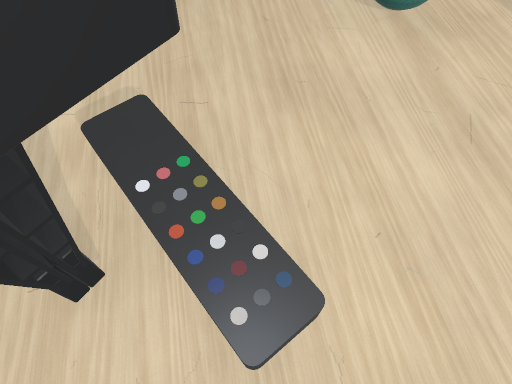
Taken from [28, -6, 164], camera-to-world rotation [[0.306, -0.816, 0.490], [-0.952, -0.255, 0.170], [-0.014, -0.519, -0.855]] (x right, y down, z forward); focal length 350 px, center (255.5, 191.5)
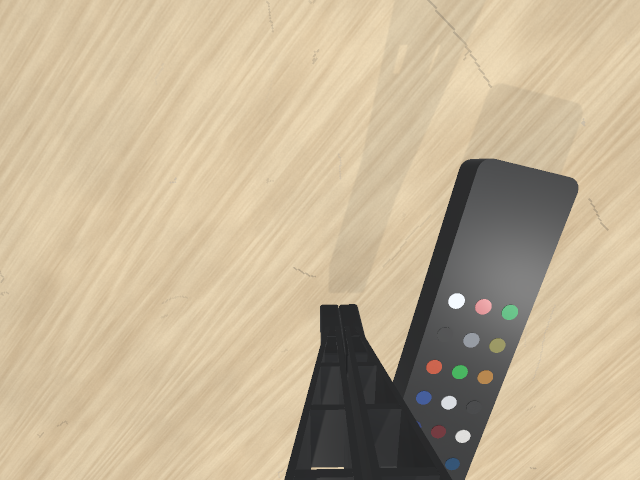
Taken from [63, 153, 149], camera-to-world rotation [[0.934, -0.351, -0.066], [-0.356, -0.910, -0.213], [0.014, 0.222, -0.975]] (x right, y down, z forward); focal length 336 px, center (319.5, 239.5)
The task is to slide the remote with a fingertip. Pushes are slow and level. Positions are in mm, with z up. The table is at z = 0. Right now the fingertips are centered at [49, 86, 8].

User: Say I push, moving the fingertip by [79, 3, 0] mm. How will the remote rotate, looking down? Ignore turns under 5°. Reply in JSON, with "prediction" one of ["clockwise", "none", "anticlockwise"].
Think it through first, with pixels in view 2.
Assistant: The push goes from [338, 316] to [507, 250].
In view 2, it goes mostly right.
The center of mass is at [460, 338].
The push's line passes above the center of mass.
Pushing right, above the center of mass, turns it clockwise.
Answer: {"prediction": "clockwise"}
